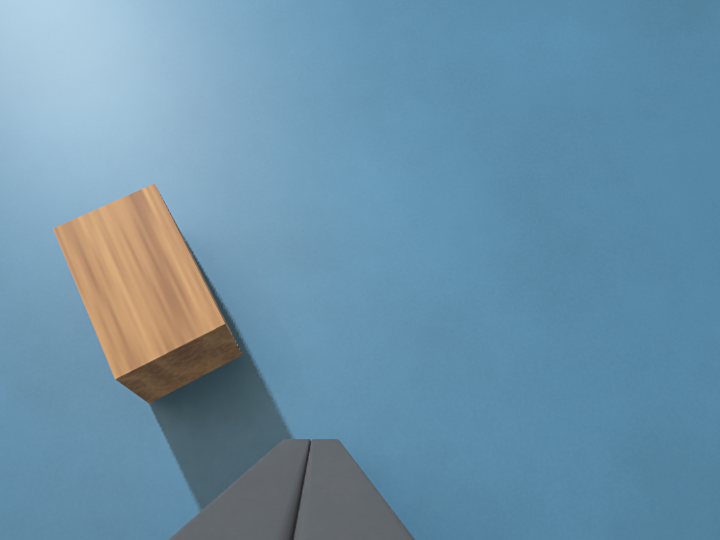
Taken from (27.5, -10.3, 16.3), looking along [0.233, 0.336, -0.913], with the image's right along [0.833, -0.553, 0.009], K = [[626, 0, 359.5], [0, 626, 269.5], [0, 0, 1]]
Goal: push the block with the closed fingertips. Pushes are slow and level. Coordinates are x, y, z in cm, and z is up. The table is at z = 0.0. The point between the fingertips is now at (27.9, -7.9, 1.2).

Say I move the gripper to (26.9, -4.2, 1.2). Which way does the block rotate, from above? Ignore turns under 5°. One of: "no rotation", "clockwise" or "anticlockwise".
no rotation

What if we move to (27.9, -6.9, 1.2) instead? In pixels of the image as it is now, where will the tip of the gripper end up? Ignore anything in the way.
(289, 411)

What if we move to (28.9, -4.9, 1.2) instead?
(283, 320)

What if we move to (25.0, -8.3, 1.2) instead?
(209, 532)

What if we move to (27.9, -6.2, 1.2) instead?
(273, 384)

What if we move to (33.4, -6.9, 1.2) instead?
(471, 290)
